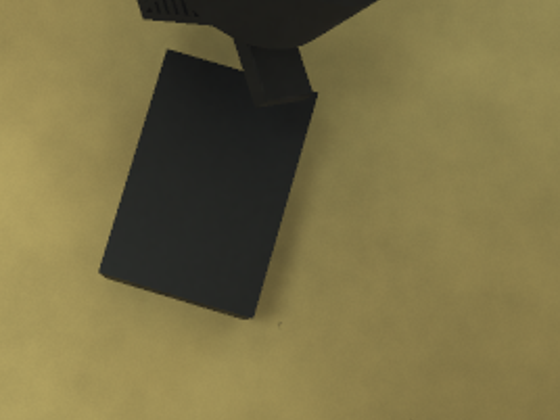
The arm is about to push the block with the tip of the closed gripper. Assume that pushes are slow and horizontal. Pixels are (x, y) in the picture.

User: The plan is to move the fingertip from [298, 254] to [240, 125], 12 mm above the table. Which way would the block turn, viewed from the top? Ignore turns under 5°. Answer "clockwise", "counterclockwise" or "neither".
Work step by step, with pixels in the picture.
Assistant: In the picture, it goes mostly up.
The center of mass is at [206, 190]. Projected to the push's height, it's at [205, 194].
The push's line passes right of the center of mass.
Pushing up, right of the center of mass, turns it counterclockwise.
Answer: counterclockwise
